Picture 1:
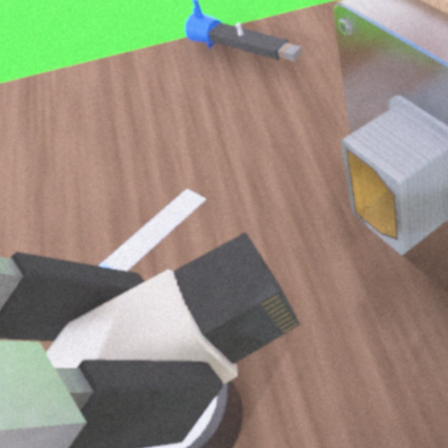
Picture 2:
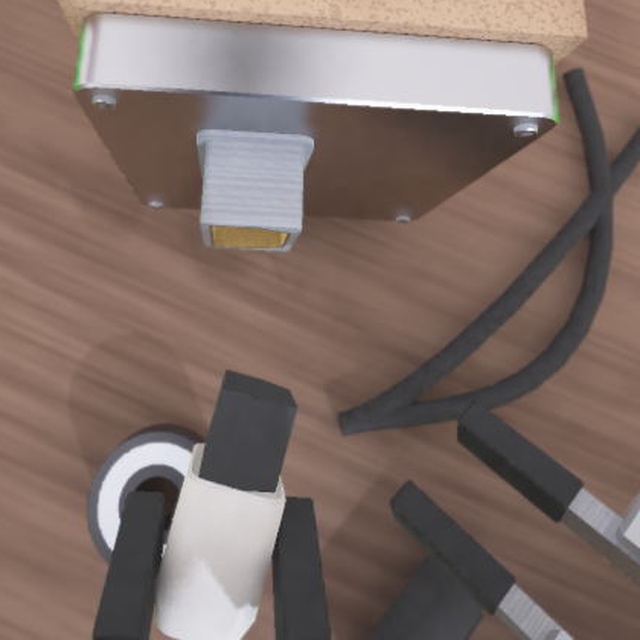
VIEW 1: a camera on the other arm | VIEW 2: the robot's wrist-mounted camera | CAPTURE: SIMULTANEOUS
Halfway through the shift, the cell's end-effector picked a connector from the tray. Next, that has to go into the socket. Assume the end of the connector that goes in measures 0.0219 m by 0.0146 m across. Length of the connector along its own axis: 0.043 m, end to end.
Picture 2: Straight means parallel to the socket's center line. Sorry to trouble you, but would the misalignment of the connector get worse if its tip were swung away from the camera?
No
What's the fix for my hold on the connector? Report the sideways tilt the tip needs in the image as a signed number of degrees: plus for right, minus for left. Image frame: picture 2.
-13°
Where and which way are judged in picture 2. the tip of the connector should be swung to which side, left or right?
left
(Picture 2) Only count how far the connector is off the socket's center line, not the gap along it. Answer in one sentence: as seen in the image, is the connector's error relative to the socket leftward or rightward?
Its error is rightward.
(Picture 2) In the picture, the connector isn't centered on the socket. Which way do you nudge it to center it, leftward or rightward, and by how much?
Leftward, 3.7 mm
